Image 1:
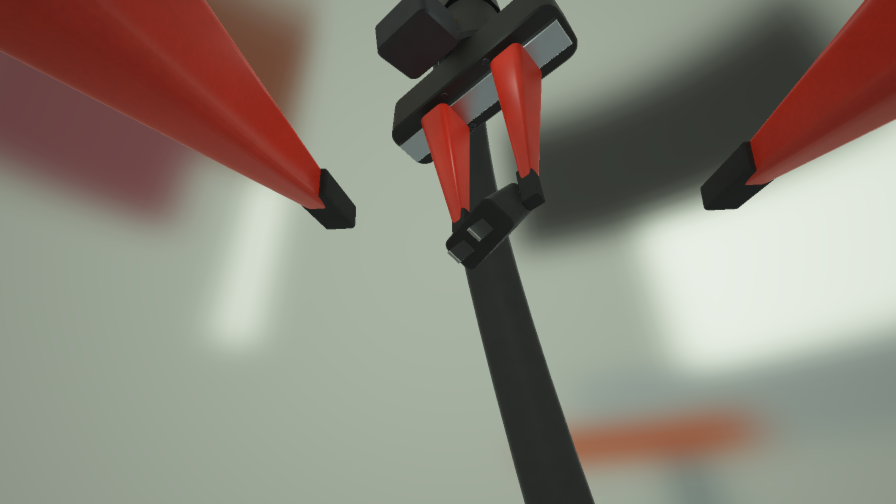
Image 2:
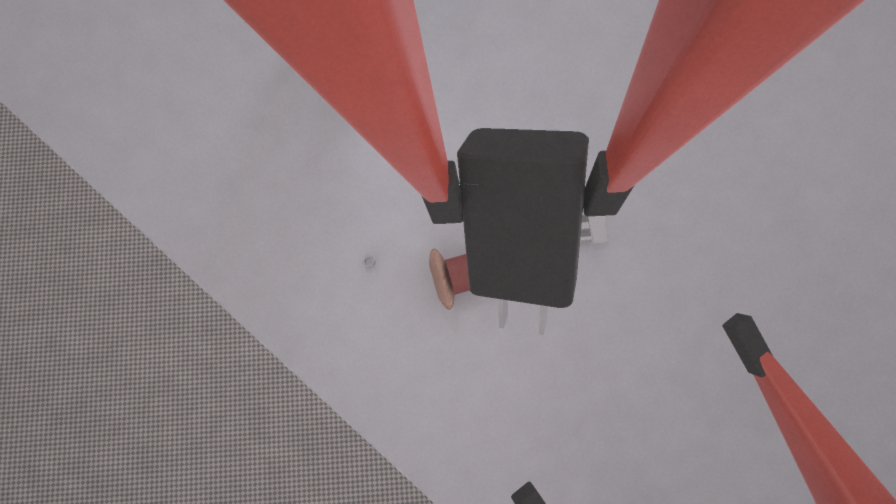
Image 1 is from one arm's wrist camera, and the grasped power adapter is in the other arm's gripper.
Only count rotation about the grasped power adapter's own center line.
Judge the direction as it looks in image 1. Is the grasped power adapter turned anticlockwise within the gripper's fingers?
Yes
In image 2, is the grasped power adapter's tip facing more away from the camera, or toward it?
Away
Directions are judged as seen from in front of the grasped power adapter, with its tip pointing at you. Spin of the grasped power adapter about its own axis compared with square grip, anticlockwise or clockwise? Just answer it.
Anticlockwise
